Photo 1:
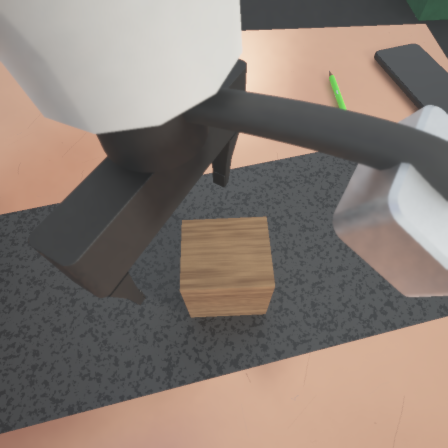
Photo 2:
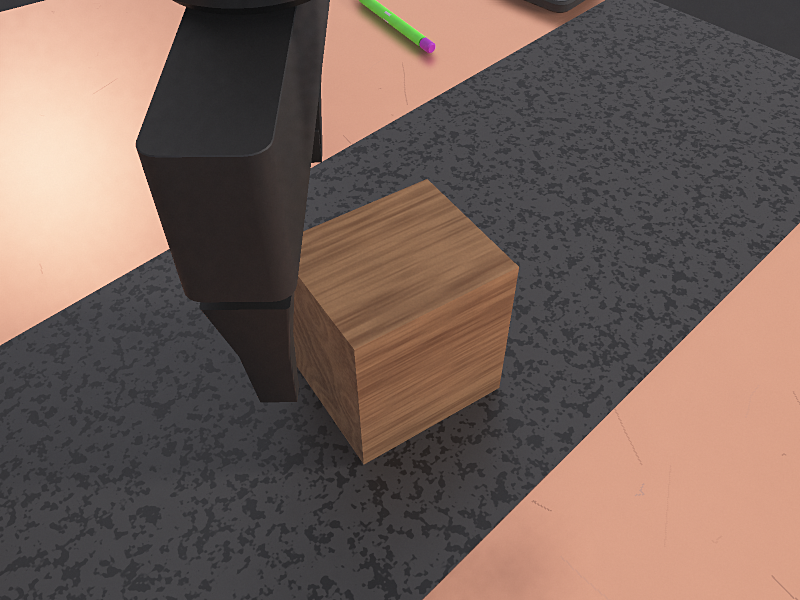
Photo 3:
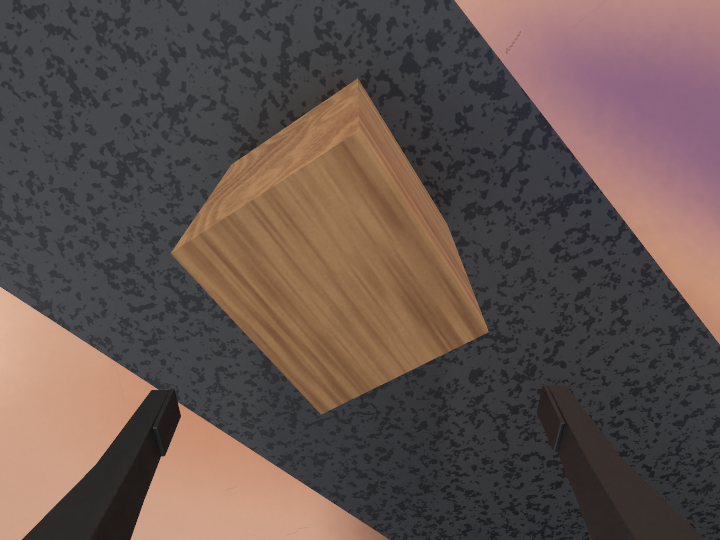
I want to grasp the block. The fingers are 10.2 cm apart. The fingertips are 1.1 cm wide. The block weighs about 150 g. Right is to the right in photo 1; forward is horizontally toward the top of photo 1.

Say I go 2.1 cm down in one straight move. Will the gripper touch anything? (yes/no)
no
